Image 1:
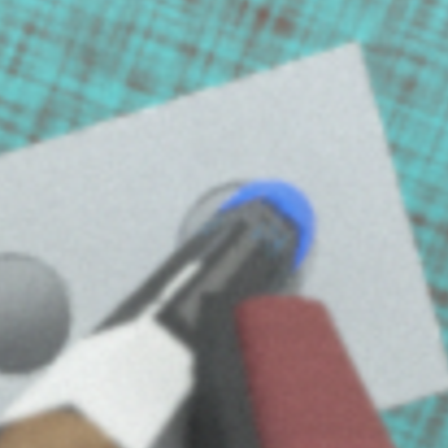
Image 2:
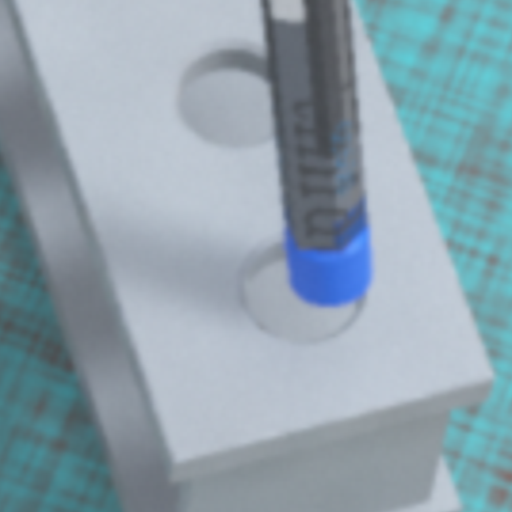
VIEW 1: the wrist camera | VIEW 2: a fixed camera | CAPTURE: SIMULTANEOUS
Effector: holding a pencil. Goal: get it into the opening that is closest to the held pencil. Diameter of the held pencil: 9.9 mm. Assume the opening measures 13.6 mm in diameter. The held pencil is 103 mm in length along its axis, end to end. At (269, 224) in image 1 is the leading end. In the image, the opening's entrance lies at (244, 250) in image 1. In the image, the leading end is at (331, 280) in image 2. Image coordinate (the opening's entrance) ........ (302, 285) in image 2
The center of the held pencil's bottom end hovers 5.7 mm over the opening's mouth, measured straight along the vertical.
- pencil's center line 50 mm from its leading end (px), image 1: (185, 326)
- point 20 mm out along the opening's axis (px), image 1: (256, 257)
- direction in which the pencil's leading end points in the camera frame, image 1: [0.30, -0.27, 0.91]
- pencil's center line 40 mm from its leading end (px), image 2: (309, 45)
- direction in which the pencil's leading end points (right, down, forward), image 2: [0.13, 0.52, 0.84]
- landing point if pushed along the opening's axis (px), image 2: (327, 303)
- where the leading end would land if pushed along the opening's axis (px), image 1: (265, 223)

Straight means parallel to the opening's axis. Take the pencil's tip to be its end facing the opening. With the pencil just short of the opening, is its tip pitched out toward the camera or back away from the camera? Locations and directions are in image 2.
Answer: Out toward the camera

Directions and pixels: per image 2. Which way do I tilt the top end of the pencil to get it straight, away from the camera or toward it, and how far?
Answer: Toward the camera, 10 degrees

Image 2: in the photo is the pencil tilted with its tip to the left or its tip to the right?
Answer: right

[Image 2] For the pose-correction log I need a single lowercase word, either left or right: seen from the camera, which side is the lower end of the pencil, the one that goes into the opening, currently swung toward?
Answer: right

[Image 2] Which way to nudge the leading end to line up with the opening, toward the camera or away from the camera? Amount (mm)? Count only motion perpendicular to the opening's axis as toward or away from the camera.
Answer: away, 1.8 mm

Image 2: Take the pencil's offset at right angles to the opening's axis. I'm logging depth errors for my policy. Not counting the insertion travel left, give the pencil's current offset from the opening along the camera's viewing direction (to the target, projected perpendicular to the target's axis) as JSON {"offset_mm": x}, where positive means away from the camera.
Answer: {"offset_mm": -1.8}

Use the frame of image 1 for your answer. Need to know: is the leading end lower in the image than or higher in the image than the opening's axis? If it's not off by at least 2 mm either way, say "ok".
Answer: higher

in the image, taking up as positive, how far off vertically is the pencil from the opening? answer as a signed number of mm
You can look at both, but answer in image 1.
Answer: +2.9 mm
